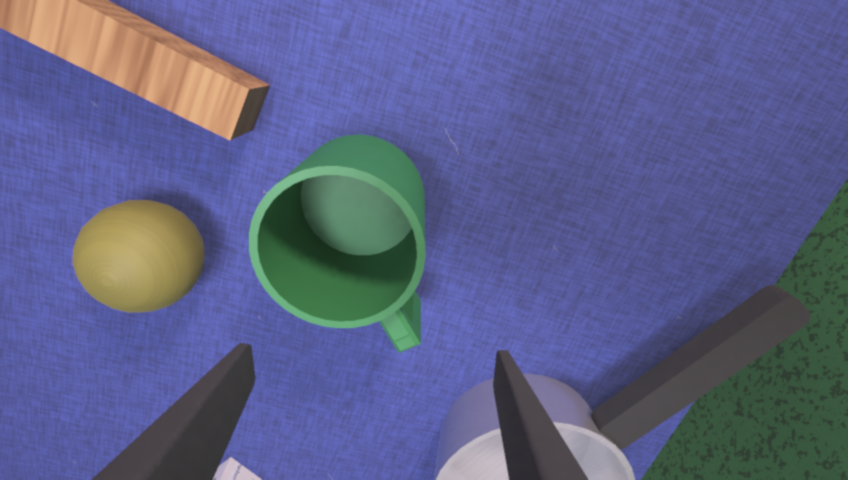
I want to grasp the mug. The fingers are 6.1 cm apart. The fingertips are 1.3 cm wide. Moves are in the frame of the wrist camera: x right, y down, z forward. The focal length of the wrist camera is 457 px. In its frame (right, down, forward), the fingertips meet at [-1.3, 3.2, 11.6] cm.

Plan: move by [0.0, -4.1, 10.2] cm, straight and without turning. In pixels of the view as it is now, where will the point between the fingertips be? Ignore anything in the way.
[397, 220]

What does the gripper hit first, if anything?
Nothing
